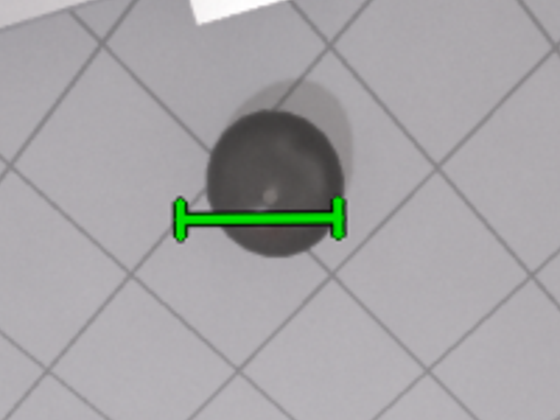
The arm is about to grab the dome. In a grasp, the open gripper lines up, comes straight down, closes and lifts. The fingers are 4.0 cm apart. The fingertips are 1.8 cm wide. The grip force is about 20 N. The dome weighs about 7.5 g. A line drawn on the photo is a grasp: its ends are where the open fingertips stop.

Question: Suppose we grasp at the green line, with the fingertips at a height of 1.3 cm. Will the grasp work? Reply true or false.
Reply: false
